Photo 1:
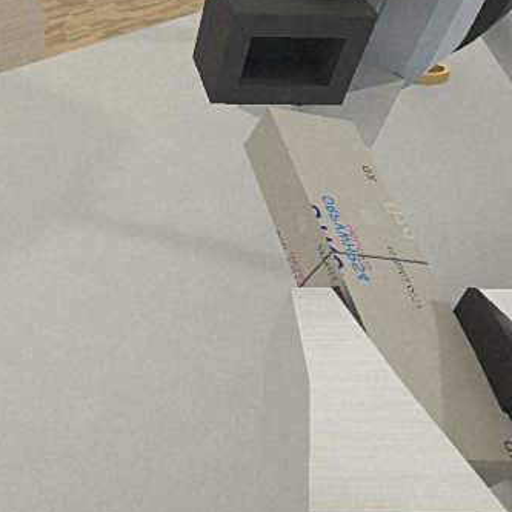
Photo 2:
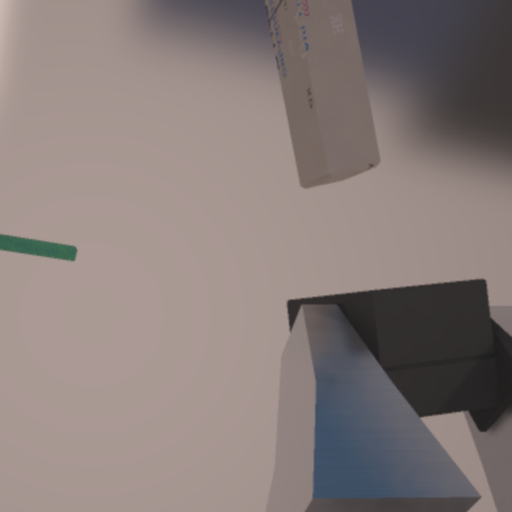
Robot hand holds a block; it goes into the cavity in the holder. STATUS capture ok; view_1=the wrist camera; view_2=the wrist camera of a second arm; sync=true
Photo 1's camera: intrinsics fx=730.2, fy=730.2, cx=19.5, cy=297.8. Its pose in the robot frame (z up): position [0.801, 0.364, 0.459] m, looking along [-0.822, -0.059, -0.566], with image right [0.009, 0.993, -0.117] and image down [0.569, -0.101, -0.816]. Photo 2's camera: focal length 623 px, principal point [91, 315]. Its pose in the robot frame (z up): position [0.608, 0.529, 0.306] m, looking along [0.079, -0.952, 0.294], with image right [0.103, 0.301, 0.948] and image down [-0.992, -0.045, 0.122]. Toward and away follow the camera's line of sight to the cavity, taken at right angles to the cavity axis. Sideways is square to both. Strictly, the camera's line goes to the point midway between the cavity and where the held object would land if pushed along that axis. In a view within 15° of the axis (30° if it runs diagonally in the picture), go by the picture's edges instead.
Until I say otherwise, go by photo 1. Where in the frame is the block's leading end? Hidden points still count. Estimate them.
[296, 130]
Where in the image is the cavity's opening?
[291, 62]
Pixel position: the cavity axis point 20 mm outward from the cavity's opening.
[317, 109]
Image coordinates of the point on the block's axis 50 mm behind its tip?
[385, 325]
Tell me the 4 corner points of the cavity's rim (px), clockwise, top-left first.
[251, 36], [346, 38], [328, 86], [238, 85]
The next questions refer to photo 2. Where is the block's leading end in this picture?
[338, 178]
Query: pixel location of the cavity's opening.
[375, 290]
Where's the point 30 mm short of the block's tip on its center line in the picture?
[312, 40]
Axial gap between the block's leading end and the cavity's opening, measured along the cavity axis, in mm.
25.0 mm
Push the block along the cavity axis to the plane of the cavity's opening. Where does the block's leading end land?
[351, 292]
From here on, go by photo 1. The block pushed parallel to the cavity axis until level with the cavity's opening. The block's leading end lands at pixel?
[265, 69]
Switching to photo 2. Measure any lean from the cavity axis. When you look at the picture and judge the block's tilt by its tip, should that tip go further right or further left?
The tip should go further left.
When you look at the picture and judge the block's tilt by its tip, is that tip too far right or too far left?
The tip is too far right.
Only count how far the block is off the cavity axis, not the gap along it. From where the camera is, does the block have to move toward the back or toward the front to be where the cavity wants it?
front
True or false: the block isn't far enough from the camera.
False
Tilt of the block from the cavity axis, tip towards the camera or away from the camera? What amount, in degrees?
away, 6°
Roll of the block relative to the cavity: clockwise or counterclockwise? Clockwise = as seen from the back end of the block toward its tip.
clockwise
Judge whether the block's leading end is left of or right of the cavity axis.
left
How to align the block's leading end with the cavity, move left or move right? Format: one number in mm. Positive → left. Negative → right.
-4.7
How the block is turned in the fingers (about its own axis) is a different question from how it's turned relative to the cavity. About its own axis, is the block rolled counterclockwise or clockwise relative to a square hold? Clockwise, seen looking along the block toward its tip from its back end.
clockwise
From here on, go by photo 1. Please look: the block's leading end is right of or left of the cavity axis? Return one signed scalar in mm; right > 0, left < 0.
-5.6
